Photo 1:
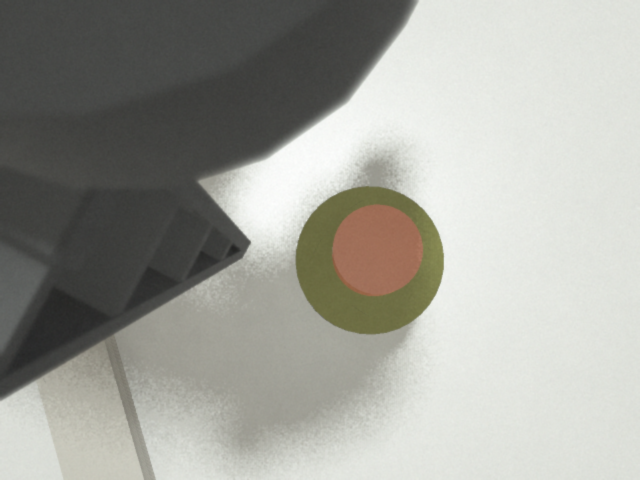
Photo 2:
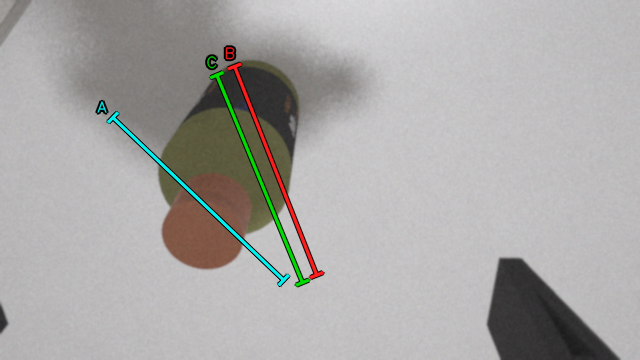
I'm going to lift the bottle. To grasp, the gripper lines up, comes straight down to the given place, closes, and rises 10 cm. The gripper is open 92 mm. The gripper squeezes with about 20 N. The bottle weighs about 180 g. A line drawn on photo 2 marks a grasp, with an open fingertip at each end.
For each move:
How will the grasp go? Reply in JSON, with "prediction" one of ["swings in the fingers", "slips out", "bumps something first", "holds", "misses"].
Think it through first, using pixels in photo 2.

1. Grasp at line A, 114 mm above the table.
Open fingertips: (112, 117) and (283, 280)
Way in: clear.
The fingers overlap it by 24 mm from their tips.
Width at the pads: 29 mm
Once gripped, the pads press on it about 20° from head-on.
Weight: about 180 g
Center of mass: (238, 144), 4 mm horizontally from the middle of where it's gripped
The pads can hold that.
Answer: {"prediction": "holds"}
